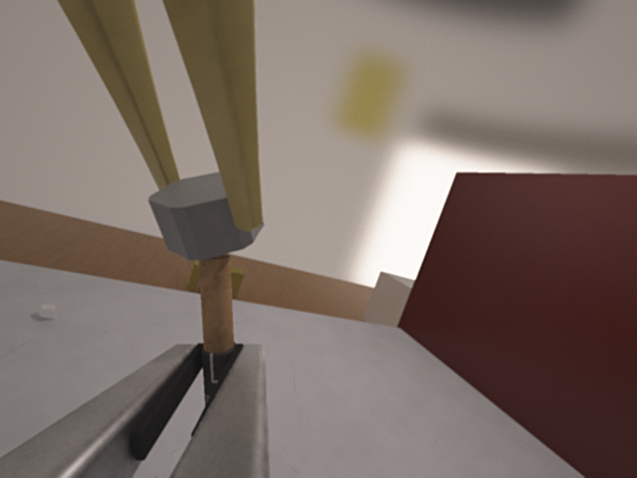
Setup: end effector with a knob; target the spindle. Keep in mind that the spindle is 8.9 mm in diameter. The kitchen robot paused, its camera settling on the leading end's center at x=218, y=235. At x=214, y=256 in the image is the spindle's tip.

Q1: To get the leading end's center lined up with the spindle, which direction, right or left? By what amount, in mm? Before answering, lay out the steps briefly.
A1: Leading end at x=218, y=235, spindle at x=214, y=256
Gap along the axis ≈ 6.3 mm
Pushed straight on, it lands at x=219, y=256
Its miss has a component of 4.7 px right
Scale that way ≈ 3.55 px/mm
Offset = 4.7 / 3.55 = 1.3 mm
So: left, 1.3 mm
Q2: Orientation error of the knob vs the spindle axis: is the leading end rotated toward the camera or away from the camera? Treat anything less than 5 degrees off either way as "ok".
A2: away
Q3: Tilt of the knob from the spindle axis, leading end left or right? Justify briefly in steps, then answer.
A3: Leading end at x=218, y=235
10 mm back along its center line: x=208, y=203
If it were straight, that would be at x=216, y=201
The difference has a component of 7.6 px left
At about 3.72 px/mm, that's 7.6 / 3.72 = 2.0 mm
Its rear end leans asin(2.0 / 10) = 12° that way, so its leading end points right
So: right
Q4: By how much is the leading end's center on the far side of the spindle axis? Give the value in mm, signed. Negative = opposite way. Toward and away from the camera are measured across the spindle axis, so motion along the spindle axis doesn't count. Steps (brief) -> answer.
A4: Leading end at x=218, y=235, spindle at x=214, y=256
Gap along the axis ≈ 6.3 mm
Pushed straight on, it lands at x=219, y=256
Its miss has a component of 0.4 px away from the camera
Scale that way ≈ 0.66 px/mm
Offset = 0.4 / 0.66 = 0.6 mm
So: 0.6
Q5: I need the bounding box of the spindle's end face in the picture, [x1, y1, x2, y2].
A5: [198, 253, 230, 259]
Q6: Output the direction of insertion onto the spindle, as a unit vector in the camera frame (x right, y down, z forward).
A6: [0.00, 0.99, 0.15]
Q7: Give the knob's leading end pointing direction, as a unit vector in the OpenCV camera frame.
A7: [0.09, 0.86, 0.49]
